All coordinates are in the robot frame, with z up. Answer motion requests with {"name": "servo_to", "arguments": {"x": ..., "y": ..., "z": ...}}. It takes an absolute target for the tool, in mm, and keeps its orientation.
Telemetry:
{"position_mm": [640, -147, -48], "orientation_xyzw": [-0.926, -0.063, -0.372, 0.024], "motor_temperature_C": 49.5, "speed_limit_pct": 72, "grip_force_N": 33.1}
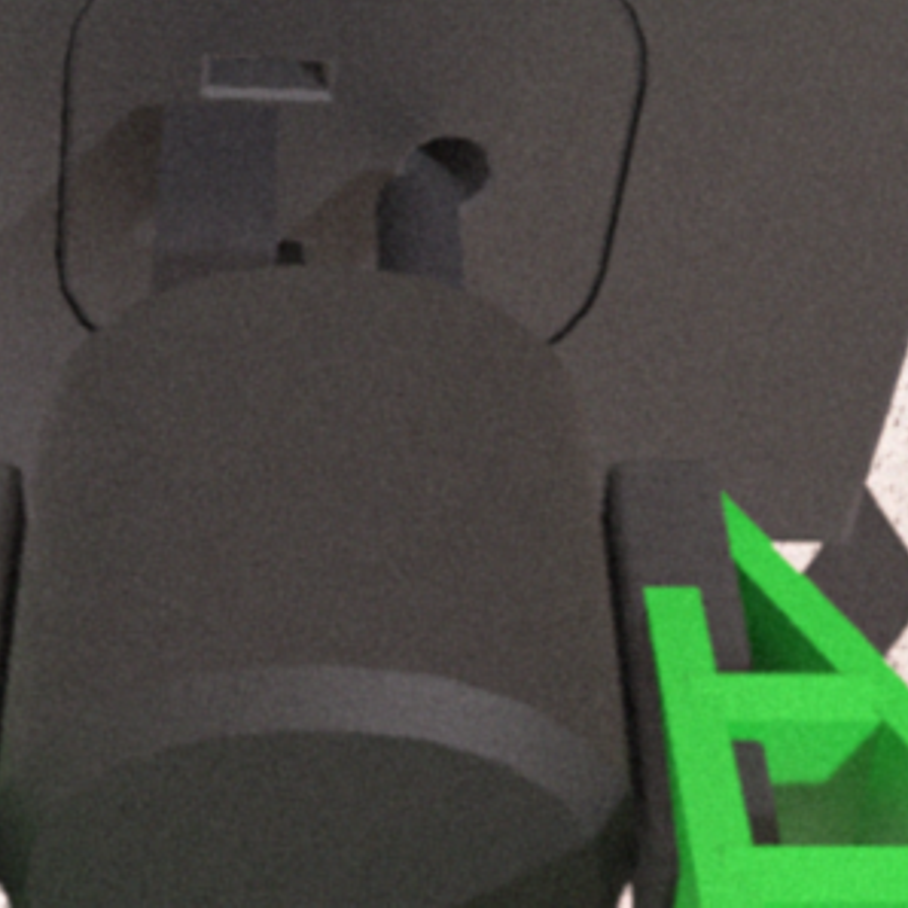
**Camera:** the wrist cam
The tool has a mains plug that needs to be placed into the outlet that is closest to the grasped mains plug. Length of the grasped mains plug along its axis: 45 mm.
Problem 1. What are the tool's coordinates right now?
[640, -147, -48]
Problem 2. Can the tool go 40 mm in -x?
{"name": "servo_to", "arguments": {"x": 600, "y": -147, "z": -48}}
